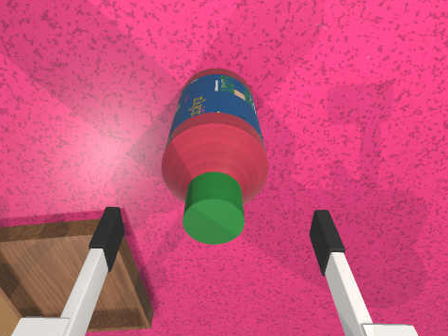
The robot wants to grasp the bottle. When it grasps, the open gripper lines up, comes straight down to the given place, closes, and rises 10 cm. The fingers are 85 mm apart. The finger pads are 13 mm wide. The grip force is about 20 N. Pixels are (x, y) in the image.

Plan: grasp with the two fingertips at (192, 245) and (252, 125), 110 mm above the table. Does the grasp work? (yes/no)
yes
